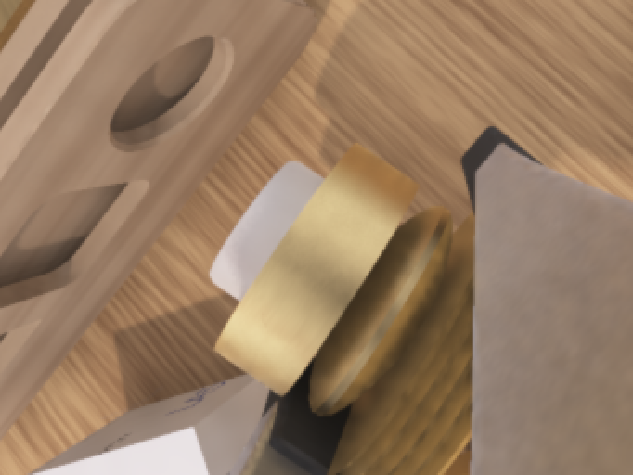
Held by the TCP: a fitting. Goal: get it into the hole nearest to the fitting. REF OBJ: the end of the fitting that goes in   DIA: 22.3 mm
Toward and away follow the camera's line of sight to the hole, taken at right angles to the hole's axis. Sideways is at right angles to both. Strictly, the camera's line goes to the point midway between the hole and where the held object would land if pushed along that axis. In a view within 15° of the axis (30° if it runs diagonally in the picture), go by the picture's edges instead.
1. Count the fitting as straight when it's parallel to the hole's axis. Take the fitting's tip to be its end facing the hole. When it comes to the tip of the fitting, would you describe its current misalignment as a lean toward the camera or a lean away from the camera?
Toward

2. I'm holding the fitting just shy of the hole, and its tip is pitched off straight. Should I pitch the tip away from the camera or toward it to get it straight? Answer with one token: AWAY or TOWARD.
AWAY

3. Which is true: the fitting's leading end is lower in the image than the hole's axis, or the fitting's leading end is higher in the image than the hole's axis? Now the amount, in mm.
5.2 mm lower

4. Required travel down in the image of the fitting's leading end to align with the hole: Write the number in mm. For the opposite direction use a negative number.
-5.2
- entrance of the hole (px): [175, 94]
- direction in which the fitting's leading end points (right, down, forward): [-0.83, -0.55, 0.03]
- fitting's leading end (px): [252, 217]
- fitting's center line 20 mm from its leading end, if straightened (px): [343, 308]

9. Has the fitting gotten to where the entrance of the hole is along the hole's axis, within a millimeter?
no

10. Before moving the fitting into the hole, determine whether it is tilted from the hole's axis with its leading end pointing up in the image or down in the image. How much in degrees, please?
10° down

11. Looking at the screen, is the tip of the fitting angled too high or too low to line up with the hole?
Too low

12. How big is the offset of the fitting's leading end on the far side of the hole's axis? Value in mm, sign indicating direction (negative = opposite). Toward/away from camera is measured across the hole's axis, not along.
-2.2

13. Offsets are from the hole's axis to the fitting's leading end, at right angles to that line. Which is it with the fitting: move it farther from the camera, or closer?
Move it farther from the camera, 2.2 mm.
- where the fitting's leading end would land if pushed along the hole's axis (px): [147, 112]
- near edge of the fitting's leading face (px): [246, 211]
